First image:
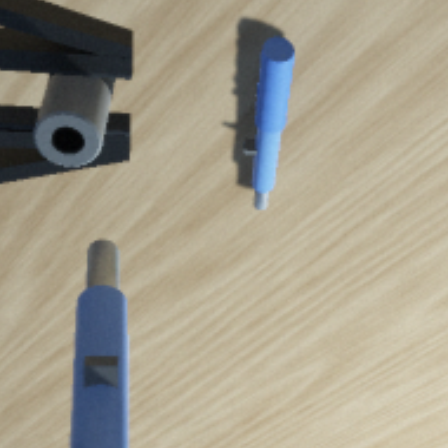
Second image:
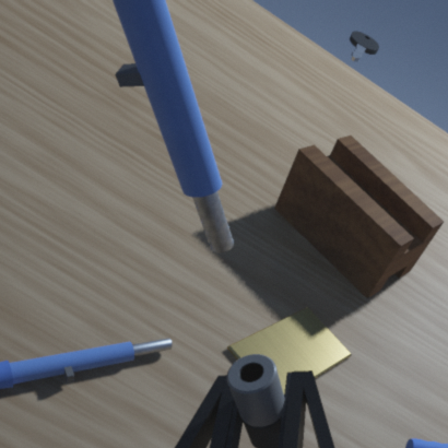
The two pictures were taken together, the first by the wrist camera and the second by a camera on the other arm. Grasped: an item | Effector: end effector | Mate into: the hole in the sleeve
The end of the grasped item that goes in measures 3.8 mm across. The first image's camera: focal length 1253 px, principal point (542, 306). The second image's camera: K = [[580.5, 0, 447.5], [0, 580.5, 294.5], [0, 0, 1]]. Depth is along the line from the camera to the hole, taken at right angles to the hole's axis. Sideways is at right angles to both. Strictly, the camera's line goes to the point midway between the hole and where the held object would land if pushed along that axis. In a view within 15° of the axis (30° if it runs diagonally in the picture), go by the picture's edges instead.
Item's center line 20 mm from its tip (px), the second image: (185, 137)
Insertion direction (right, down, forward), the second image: [-0.06, 0.68, 0.73]
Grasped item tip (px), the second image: (222, 246)
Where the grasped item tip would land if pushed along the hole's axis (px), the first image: (123, 141)
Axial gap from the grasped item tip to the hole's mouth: 26 mm
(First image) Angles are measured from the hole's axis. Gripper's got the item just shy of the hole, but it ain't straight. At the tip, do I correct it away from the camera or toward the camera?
Toward
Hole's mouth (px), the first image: (67, 140)
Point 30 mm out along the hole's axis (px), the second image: (214, 260)
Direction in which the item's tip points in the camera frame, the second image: [0.01, 0.74, 0.67]
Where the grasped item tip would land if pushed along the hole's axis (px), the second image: (251, 341)
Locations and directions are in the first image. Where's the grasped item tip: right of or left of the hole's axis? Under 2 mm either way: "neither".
Right
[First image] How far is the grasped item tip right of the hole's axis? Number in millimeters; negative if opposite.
7
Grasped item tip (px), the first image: (103, 250)
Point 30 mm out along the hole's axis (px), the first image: (36, 269)
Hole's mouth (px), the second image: (251, 372)
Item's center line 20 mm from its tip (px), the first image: (101, 347)
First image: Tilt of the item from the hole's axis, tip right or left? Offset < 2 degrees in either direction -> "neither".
Left
